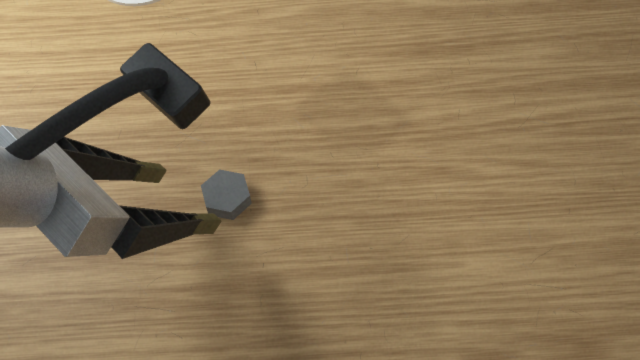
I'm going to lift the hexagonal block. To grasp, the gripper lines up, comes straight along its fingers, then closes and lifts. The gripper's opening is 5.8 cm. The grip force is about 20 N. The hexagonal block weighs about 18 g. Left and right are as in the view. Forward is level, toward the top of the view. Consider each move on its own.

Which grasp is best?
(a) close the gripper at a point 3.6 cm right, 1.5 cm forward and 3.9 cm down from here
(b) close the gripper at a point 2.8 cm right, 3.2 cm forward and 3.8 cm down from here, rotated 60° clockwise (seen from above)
(b)

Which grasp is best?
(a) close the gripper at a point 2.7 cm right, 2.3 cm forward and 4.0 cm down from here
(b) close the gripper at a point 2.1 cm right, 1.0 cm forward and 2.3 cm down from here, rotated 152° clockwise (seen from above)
(a)

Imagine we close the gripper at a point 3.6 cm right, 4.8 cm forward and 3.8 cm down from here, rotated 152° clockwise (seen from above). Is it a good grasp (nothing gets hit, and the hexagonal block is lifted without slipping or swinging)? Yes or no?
No

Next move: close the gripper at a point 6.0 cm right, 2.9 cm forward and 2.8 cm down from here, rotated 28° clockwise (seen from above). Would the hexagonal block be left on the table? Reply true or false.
true

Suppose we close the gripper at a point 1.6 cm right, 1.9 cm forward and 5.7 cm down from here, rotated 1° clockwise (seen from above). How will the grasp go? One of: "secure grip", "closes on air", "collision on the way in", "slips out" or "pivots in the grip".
collision on the way in
